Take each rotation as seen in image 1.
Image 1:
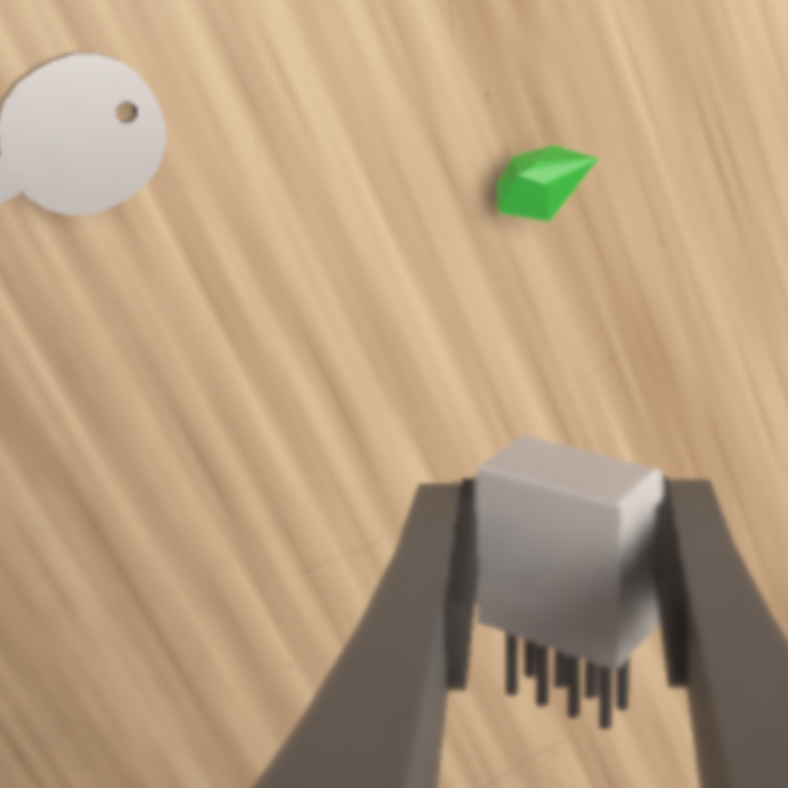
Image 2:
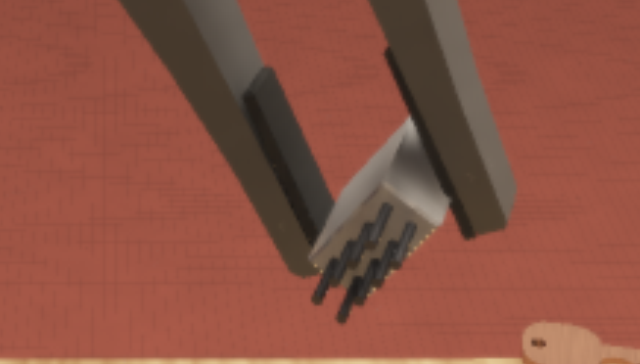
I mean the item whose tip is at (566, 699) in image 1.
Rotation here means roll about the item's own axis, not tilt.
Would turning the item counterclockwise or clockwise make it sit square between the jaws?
Counterclockwise
